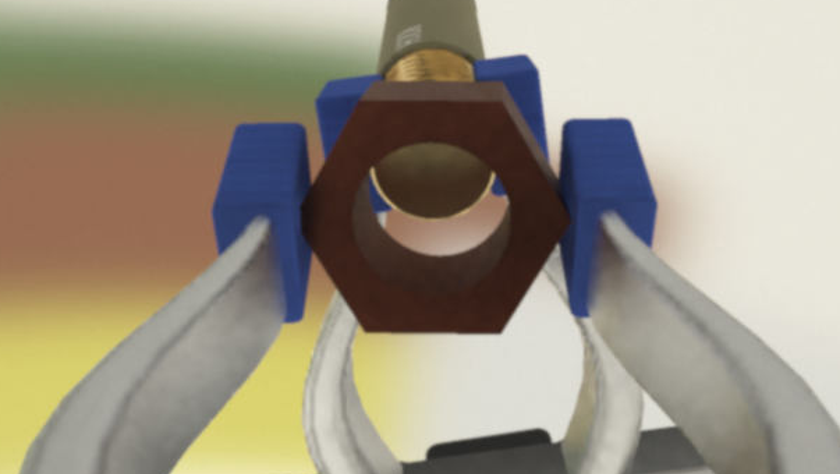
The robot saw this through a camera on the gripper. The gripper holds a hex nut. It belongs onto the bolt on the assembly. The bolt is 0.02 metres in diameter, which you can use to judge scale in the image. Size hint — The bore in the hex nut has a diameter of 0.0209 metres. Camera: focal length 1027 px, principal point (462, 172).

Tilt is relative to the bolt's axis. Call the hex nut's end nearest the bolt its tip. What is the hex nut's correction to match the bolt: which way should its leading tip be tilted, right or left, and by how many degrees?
Left, 4 degrees

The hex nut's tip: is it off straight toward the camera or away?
Away, by 8°.

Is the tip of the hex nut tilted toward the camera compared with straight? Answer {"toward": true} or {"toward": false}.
{"toward": false}

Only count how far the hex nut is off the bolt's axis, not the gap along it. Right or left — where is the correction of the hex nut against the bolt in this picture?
Left

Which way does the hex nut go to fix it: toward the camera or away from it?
Toward the camera, 2.4 mm.

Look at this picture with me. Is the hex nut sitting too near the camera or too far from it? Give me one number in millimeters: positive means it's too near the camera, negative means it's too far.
-2.4 mm

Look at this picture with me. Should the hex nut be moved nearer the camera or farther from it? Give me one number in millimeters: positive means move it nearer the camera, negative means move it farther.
+2.4 mm
